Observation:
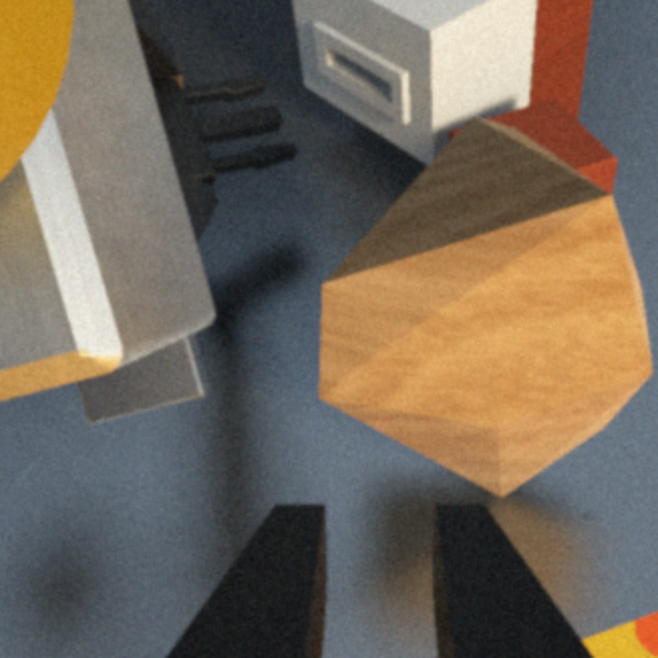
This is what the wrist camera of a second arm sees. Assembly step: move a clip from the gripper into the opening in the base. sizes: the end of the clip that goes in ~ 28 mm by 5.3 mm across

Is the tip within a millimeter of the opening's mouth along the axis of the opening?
no
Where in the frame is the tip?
(278, 118)
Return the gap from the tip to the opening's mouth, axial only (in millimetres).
24.0 mm
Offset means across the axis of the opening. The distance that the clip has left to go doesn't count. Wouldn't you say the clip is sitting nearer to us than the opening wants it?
No
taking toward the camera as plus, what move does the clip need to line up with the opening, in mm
+10.4 mm
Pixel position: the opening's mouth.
(357, 73)
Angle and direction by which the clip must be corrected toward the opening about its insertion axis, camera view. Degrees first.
30.0° counterclockwise
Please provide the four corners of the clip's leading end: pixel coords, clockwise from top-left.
(264, 75), (298, 150), (292, 160), (259, 86)
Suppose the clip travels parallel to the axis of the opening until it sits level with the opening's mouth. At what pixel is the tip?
(342, 83)
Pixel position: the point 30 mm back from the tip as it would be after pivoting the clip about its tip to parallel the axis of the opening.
(191, 164)
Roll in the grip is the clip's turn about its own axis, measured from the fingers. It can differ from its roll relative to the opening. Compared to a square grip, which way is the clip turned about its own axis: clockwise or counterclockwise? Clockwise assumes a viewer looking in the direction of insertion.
counterclockwise
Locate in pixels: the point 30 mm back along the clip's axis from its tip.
(180, 135)
